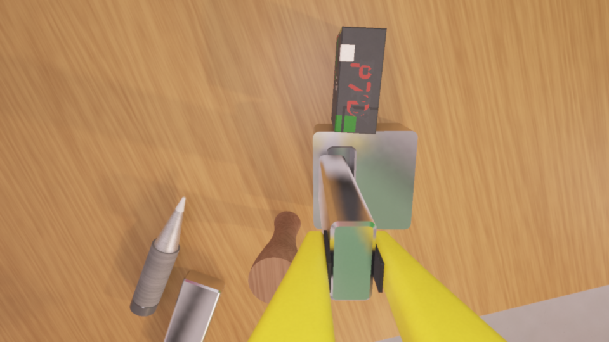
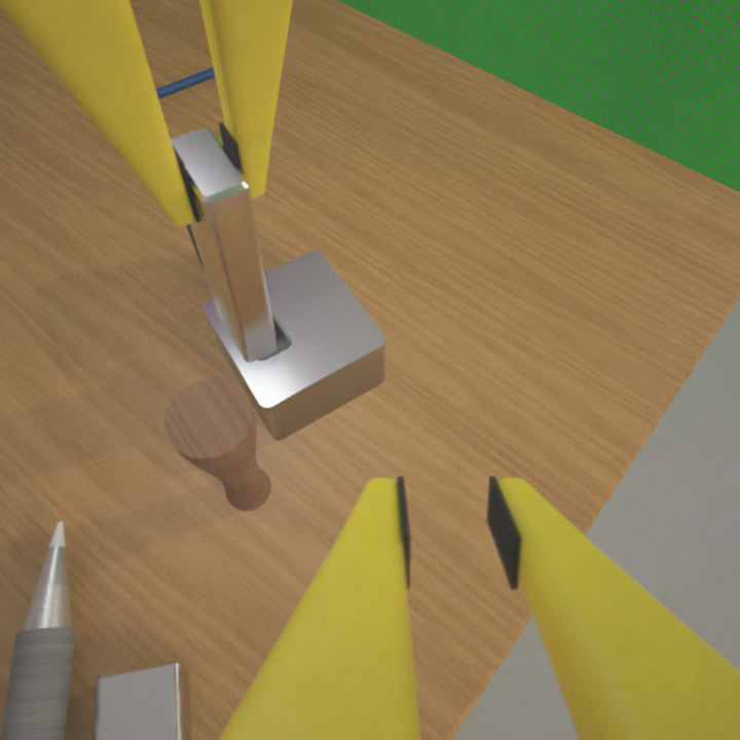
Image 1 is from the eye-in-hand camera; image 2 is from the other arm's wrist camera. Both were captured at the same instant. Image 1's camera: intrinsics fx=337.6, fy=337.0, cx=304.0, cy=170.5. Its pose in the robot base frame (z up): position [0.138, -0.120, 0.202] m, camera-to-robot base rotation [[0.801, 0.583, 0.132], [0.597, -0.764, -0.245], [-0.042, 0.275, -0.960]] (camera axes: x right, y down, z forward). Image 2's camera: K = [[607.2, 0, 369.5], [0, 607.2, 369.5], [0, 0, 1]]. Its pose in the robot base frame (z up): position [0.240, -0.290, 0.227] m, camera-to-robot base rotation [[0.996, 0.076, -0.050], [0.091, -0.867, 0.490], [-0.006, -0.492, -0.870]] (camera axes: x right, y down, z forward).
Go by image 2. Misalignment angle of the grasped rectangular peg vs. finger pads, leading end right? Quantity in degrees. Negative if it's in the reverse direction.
0
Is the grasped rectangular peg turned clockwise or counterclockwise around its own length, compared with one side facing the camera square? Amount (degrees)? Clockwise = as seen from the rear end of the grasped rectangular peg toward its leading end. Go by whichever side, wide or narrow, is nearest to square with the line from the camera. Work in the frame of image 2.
Counterclockwise, 14°
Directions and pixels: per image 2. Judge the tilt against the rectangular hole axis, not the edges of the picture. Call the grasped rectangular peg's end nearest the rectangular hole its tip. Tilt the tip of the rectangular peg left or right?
Right
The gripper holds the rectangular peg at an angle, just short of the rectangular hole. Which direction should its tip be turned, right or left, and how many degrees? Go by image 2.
Right, 2 degrees
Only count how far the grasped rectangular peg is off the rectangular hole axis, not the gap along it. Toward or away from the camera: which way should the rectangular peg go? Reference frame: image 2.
Away from the camera
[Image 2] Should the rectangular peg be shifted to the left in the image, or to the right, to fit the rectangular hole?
It should be shifted to the right.
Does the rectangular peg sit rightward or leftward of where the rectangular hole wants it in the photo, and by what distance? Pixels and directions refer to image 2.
Leftward, 4.9 mm
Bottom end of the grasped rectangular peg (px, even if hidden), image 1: (331, 179)
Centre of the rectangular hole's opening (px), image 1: (341, 173)
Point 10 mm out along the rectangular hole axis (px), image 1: (342, 178)
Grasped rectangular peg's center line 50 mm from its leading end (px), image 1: (340, 216)
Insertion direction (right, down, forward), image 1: [0.04, -0.28, 0.96]
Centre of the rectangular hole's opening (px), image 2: (259, 327)
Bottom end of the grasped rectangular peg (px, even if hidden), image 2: (248, 332)
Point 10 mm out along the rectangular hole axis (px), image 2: (255, 313)
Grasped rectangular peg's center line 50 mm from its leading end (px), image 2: (227, 248)
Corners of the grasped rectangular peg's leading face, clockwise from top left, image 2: (220, 315), (247, 303), (276, 349), (248, 362)
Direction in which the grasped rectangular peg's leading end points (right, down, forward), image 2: [-0.04, 0.50, 0.86]
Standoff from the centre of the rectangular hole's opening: 4.0 mm
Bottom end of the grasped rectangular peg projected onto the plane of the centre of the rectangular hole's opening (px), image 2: (249, 337)
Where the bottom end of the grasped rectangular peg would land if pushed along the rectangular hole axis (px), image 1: (331, 177)
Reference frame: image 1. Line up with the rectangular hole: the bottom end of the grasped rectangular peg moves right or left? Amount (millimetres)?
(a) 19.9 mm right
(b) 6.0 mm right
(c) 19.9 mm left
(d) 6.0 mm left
b
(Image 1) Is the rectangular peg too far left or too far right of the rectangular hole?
left
